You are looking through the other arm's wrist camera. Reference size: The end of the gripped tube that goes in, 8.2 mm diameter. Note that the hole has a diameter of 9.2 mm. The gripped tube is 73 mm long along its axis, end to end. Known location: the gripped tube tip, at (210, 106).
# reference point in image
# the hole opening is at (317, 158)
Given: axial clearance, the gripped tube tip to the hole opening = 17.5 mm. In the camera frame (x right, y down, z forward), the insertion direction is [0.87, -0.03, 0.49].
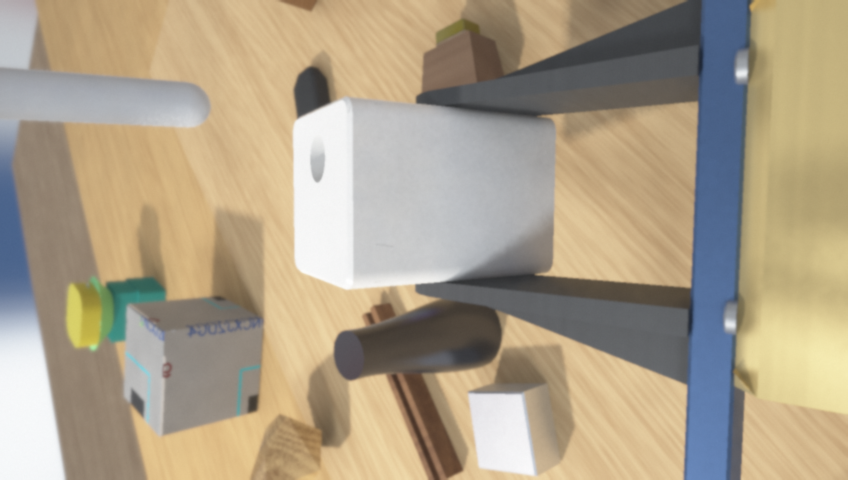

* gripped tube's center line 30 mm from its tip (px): (13, 94)
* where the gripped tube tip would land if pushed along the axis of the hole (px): (301, 113)
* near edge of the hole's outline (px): (325, 160)

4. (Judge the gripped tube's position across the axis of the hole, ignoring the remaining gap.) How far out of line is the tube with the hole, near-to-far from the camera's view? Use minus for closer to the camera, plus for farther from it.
+11.2 mm

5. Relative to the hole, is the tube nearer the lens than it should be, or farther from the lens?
Farther

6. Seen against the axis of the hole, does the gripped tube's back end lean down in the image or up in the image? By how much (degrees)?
down, 1°
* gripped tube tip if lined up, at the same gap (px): (219, 154)
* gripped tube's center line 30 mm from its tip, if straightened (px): (13, 89)
